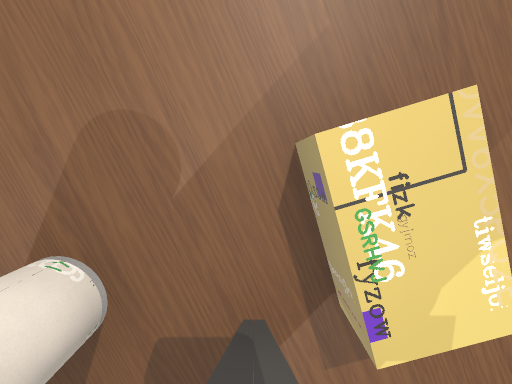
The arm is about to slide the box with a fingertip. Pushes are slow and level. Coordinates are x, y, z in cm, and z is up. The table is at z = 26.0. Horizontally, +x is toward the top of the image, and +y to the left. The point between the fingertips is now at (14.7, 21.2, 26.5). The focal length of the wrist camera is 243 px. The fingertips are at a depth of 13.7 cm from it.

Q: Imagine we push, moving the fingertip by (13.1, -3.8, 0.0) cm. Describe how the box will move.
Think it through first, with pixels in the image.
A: The push goes from (254, 324) to (330, 80).
In the image, it goes mostly up.
The center of mass is at (391, 223). Projected to the push's height, it's at (373, 215).
The push's line passes left of the center of mass.
Pushing up, left of the center of mass, turns it clockwise.
Answer: It slides, and turns clockwise by about 25° (seen from above).

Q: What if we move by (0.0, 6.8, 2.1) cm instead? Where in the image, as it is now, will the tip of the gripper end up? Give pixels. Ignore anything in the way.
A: (111, 353)

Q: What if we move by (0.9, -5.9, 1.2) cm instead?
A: (368, 323)

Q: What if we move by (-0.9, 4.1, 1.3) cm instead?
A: (175, 356)
